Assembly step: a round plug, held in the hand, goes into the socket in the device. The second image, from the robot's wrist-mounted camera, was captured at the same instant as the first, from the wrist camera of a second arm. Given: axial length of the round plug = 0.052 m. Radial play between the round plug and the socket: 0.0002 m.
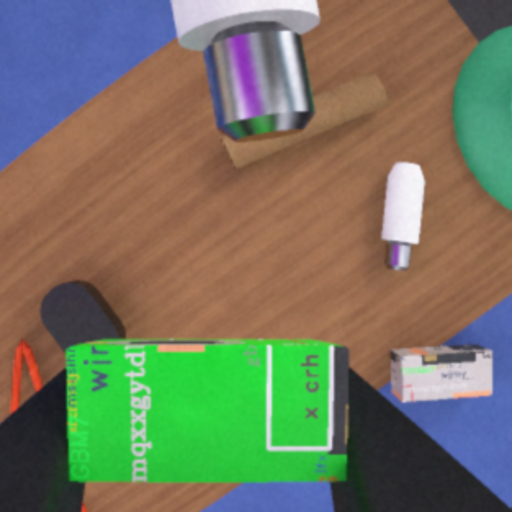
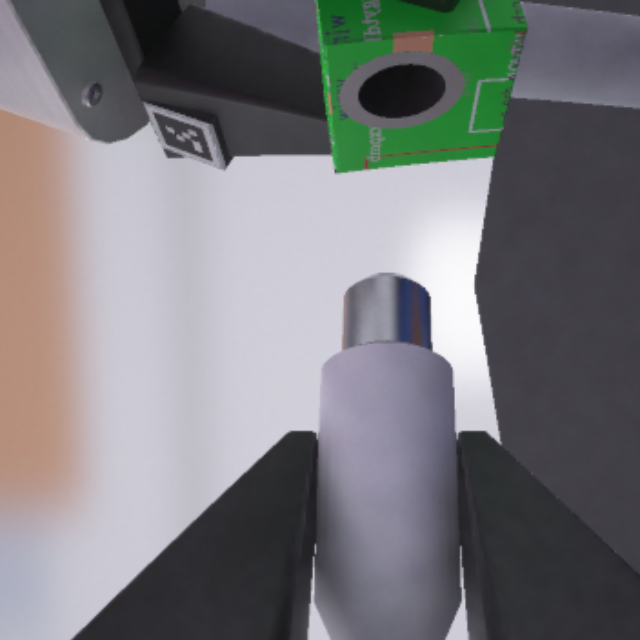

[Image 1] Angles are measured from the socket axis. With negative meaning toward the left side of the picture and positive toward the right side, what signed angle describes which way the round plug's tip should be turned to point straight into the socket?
-10°
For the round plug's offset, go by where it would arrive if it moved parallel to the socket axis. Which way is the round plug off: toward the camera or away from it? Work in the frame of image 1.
Toward the camera, 5.6 mm.
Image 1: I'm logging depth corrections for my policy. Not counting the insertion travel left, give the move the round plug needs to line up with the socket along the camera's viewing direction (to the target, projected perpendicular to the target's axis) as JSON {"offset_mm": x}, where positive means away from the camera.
{"offset_mm": 5.6}
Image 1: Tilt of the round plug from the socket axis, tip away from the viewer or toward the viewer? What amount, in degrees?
away, 9°
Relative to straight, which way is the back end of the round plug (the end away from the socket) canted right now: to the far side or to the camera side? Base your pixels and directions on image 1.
Camera side
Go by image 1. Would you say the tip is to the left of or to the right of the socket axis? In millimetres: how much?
right, 12.0 mm
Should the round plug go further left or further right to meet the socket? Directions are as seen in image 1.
left
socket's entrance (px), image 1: (175, 342)
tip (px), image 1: (268, 135)
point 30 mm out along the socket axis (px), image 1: (176, 121)
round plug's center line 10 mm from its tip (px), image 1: (255, 60)
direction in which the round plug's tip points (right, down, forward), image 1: [0.17, 0.95, 0.25]
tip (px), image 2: (387, 289)
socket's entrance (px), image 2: (402, 92)
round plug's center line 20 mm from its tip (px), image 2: (387, 415)
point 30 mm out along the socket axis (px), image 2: (437, 272)
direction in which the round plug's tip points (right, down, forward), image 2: [-0.01, -0.92, 0.39]
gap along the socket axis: 26.4 mm
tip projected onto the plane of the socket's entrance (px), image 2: (363, 141)
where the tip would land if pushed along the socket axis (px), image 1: (269, 344)
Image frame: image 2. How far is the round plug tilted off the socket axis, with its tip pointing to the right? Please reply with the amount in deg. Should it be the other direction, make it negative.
7
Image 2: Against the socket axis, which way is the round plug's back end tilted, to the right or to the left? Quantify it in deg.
left, 7°
